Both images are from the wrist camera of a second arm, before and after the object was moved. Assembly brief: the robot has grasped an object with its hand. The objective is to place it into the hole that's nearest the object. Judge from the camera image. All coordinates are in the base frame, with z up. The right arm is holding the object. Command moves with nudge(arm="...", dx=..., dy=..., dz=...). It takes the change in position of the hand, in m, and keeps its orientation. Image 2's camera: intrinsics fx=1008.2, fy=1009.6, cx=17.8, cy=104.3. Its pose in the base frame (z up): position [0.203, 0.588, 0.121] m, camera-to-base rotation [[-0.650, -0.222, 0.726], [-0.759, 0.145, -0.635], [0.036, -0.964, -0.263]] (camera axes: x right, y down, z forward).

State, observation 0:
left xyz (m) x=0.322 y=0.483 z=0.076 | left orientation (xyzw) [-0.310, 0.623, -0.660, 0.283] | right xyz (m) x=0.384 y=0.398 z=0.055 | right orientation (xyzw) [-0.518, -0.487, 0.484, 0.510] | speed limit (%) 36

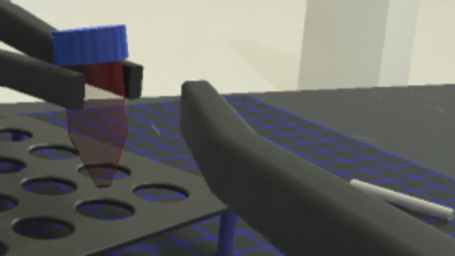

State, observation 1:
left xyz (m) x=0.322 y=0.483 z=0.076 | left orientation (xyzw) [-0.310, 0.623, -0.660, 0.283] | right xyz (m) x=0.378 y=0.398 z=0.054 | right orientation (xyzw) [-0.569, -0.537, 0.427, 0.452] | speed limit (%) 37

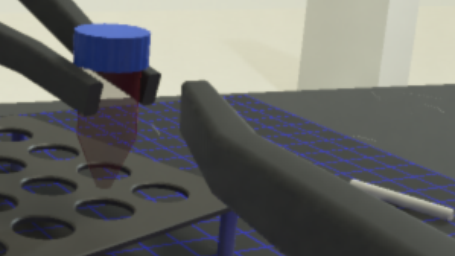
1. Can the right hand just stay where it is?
nudge(arm="right", dx=0.000, dy=0.000, dz=0.000)
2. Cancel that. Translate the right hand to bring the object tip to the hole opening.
nudge(arm="right", dx=0.002, dy=-0.003, dz=-0.008)
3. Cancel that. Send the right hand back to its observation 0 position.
nudge(arm="right", dx=0.006, dy=0.000, dz=0.001)
